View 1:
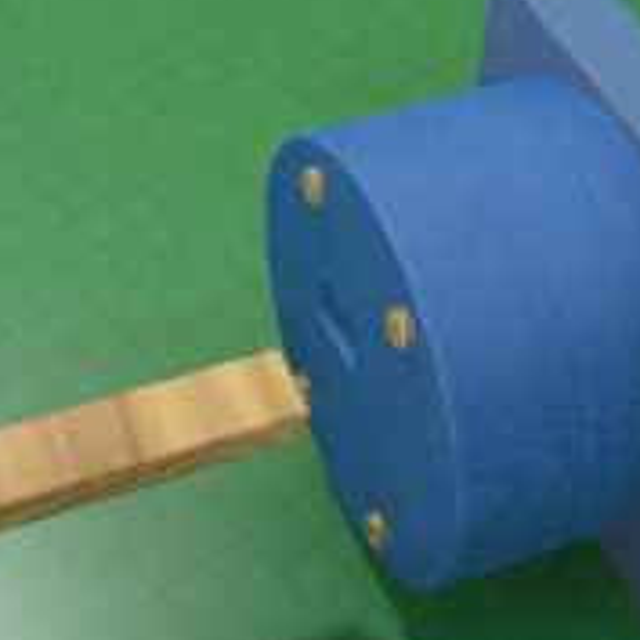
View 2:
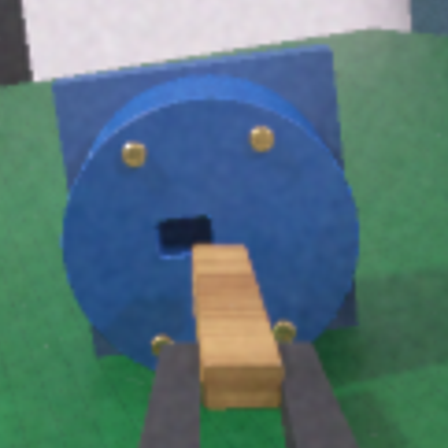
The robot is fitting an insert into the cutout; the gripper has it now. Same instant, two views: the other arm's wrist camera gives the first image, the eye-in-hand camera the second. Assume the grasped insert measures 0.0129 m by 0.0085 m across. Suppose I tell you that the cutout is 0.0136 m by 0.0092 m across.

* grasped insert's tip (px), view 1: [291, 393]
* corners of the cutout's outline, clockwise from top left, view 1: [320, 273], [355, 333], [351, 371], [318, 311]
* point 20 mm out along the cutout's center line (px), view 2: [184, 262]
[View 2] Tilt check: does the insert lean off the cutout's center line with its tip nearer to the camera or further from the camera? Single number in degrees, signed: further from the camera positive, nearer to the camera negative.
+3.5
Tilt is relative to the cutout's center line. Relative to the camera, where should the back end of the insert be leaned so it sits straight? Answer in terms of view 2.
Away from the camera
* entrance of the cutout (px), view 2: [185, 236]
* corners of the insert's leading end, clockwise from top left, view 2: [193, 248], [244, 247], [243, 278], [193, 278]
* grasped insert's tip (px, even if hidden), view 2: [218, 263]
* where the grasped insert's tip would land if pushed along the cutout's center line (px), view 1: [354, 374]
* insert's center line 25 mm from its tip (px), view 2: [224, 292]
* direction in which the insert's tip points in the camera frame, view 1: [0.92, -0.22, 0.34]
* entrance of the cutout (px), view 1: [336, 322]
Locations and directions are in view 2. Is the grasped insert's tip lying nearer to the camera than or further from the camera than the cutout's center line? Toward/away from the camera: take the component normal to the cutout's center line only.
further
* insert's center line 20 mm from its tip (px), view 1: [173, 428]
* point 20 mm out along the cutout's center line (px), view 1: [219, 356]
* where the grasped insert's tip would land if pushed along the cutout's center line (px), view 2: [218, 249]
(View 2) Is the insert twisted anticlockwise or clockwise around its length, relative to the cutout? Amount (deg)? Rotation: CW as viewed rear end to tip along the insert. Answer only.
clockwise, 7.3°
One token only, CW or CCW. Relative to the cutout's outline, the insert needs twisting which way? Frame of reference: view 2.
CCW
